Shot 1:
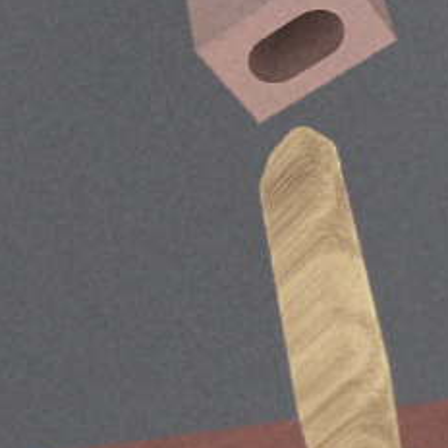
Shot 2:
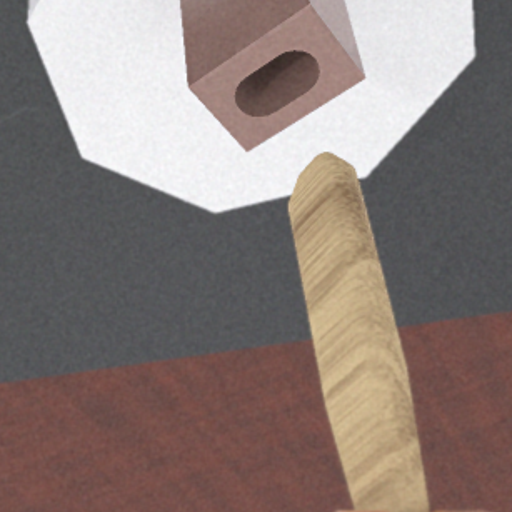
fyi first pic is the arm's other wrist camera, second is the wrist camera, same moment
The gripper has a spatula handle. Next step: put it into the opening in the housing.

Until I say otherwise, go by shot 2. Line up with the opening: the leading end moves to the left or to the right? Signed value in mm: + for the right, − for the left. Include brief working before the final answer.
Leading end at (317, 170), opening at (276, 84)
Gap along the axis ≈ 18.5 mm
Pushed straight in, it lands at (299, 83)
Its miss has a component of 22.4 px to the right
Scale that way ≈ 7.5 px/mm
Offset = 22.4 / 7.5 = 3.0 mm
So: -3.0
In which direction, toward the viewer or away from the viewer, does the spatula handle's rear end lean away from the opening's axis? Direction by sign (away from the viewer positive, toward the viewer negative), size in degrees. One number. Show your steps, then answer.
If it were straight, the spatula handle would be seen about 40° from end-on
It's seen about 41° from end-on
Its rear end leans 41 - 40 = 1° away from the viewer, so its leading end points toward the viewer
So: 1
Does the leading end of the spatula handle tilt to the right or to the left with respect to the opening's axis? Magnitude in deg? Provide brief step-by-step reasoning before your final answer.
Leading end at (317, 170)
50 mm back along its center line: (391, 507)
If it were straight, that would be at (385, 503)
The difference has a component of 5.6 px to the right
At about 10.72 px/mm, that's 5.6 / 10.72 = 0.5 mm
Its rear end leans asin(0.5 / 50) = 1° that way, so its leading end points to the left
So: 1° left
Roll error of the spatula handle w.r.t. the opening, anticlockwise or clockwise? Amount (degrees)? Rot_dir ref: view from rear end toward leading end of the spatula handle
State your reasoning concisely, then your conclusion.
Across its leading end, its midline runs from (302, 186) to (332, 153)
Matched to the opening, that would run from (296, 182) to (338, 157)
So it's rolled about 21° anticlockwise
So: 21° anticlockwise
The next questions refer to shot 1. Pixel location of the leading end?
(292, 147)
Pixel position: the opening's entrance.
(295, 47)
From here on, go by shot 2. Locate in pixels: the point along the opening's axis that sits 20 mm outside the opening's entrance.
(293, 178)
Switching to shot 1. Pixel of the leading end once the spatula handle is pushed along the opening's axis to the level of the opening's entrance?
(270, 48)
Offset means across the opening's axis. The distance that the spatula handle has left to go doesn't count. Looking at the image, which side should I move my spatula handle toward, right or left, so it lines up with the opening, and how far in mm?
Right, 2.9 mm
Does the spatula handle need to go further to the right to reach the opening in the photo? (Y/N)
Y
